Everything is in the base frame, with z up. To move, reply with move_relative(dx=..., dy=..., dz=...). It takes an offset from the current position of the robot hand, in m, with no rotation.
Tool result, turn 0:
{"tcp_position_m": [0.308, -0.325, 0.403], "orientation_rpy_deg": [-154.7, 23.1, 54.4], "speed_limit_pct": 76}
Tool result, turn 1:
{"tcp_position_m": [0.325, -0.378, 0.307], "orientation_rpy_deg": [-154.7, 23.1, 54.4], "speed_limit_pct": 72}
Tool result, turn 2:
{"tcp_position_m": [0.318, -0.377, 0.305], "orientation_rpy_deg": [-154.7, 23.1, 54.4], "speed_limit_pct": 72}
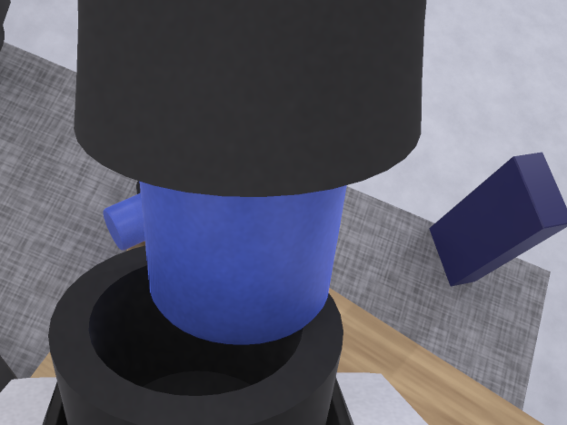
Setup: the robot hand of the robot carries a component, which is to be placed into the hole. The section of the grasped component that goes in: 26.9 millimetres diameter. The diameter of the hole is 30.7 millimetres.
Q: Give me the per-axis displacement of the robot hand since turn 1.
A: [-0.007, 0.001, -0.002]
